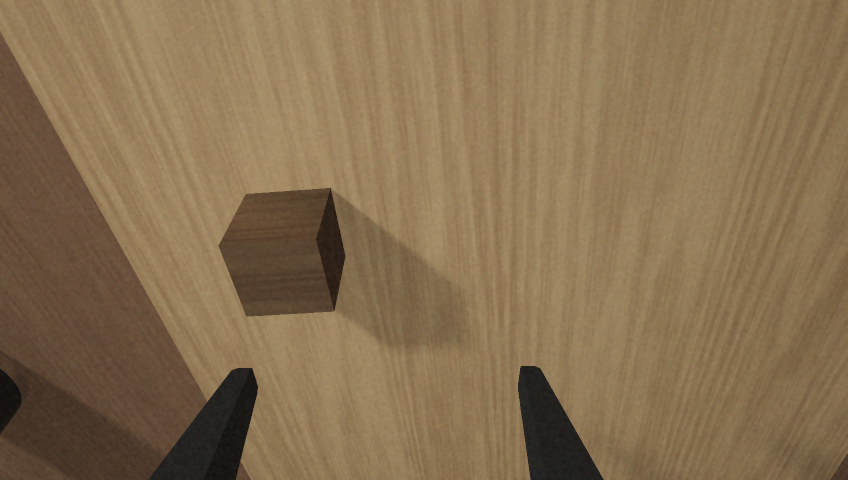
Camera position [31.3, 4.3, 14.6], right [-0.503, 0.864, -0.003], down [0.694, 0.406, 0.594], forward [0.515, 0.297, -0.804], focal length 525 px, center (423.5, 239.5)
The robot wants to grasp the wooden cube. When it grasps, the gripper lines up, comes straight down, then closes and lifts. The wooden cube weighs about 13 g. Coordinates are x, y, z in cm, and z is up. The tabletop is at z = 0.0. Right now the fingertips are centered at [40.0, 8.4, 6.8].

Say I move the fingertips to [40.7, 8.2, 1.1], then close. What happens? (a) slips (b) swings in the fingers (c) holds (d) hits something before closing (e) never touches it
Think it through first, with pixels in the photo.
Open fingertips: [289, 245] and [476, 243]
Their height above the table: 1.1 cm
Way in: a finger hits the wooden cube at [279, 287].
Answer: d

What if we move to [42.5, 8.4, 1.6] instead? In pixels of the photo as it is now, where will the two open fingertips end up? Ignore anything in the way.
[271, 292] and [451, 291]

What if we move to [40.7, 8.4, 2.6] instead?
[284, 276] and [484, 275]
